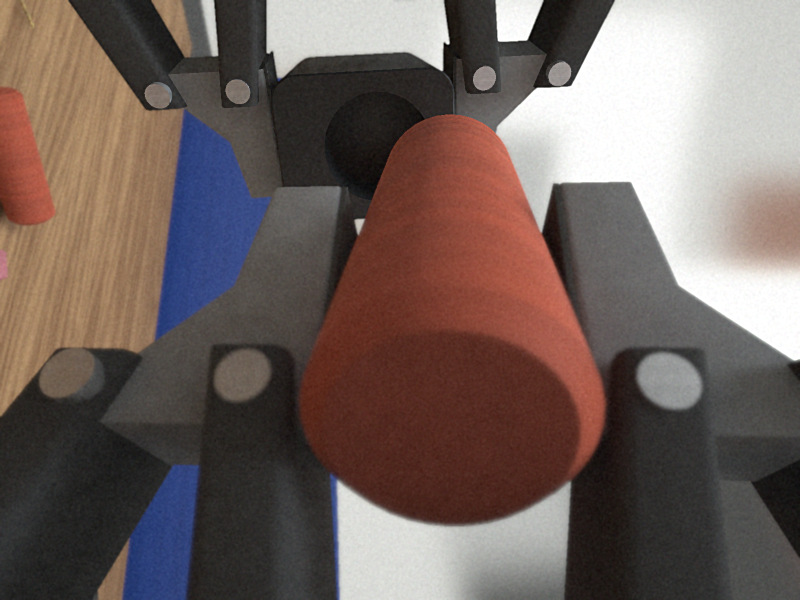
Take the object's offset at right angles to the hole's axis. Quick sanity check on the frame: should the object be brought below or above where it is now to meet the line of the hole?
Above
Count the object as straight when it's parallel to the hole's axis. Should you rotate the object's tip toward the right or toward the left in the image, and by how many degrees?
Toward the left, 9°
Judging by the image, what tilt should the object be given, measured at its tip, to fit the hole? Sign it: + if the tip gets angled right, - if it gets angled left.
-9°
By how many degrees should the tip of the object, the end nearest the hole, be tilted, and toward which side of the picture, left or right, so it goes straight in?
9° to the left
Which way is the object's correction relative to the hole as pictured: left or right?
Left
